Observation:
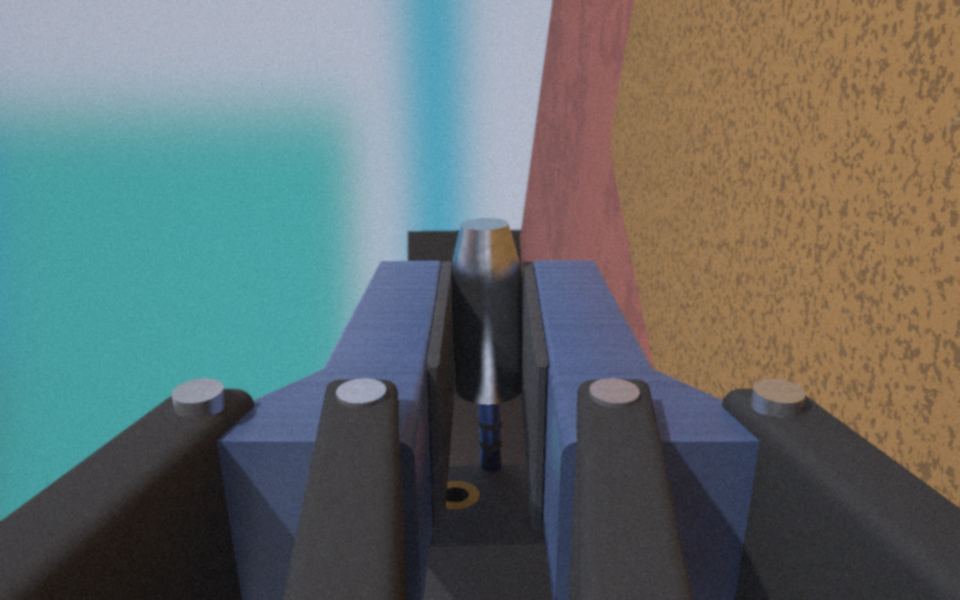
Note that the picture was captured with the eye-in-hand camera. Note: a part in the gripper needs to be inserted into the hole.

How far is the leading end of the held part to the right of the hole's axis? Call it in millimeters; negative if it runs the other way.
5.6
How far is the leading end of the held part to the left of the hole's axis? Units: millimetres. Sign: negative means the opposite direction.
-5.6
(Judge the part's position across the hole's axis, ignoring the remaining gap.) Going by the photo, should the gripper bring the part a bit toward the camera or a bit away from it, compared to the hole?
A bit toward the camera, 6.7 mm.
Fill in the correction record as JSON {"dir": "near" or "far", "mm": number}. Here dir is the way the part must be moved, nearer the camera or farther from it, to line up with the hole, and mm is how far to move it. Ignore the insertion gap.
{"dir": "near", "mm": 6.7}
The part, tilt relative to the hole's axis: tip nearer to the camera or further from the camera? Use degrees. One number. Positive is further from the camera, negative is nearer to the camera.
-1
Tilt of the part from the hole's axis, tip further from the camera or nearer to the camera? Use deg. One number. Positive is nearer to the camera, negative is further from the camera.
1
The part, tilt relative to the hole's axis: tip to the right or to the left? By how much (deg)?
right, 1°
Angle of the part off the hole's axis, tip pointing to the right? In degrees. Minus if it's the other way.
1
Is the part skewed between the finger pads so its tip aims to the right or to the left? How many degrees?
right, 1°
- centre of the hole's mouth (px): [455, 494]
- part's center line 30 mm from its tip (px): [486, 288]
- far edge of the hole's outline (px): [455, 487]
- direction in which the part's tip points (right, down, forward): [0.03, 0.94, 0.34]
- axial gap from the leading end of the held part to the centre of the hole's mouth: 0.2 mm
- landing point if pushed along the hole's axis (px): [491, 469]
